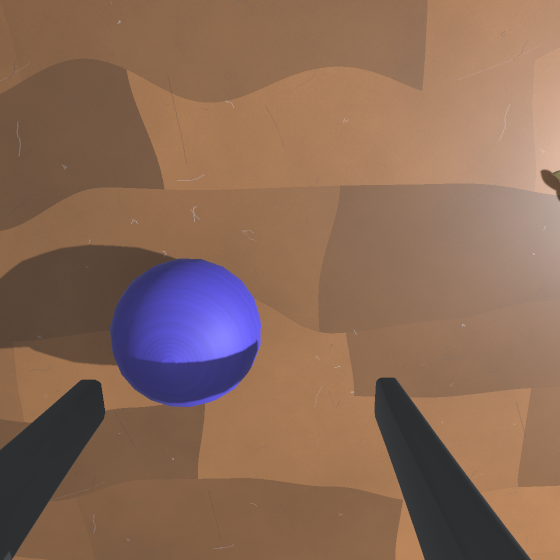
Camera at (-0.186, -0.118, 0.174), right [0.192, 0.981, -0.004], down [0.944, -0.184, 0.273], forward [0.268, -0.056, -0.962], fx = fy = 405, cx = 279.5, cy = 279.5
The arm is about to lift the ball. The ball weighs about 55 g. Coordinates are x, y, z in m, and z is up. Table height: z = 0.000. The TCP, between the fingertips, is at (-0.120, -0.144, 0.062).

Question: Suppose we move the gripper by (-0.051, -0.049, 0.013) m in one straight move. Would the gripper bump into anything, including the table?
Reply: No.

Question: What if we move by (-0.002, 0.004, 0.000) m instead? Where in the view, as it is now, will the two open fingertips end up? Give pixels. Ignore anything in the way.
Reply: (114, 390) and (388, 388)

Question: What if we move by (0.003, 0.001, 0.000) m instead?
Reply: (108, 407) and (378, 405)

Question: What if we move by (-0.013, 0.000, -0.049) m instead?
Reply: (143, 307) and (345, 305)

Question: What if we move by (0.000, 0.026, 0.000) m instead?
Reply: (185, 383) and (460, 382)

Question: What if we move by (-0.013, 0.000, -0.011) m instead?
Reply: (105, 346) and (362, 344)
